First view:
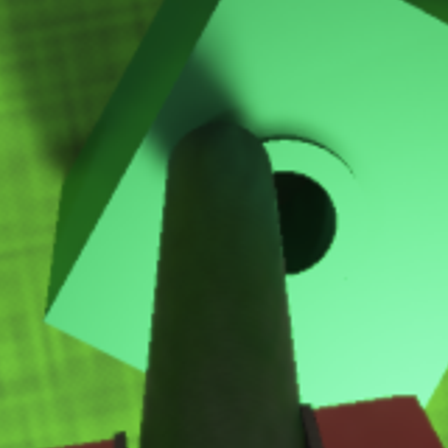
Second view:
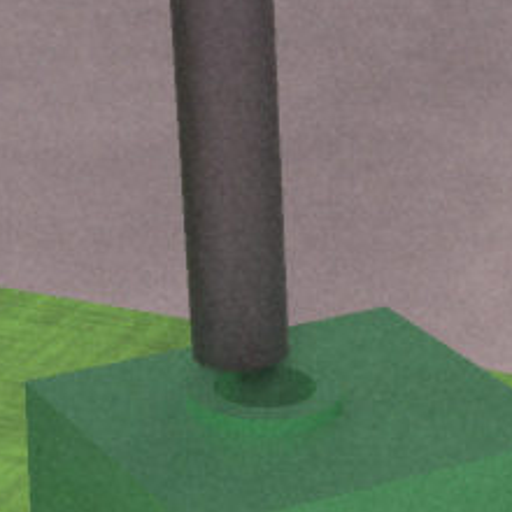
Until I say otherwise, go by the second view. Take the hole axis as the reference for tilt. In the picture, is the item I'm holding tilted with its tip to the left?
No
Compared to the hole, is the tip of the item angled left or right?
Right.
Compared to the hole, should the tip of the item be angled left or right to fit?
Left.
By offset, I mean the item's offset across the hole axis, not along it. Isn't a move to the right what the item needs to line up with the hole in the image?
Yes
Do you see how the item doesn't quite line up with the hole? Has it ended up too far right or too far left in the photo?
It's ended up too far left.
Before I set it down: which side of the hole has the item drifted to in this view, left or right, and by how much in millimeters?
Left, 2.8 millimeters
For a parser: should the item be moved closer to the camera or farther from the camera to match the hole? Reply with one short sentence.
It should be moved closer to the camera.
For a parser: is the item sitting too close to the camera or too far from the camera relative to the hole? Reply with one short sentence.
It is too far from the camera.
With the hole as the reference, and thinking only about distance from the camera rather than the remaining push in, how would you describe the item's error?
Further from the camera than the target
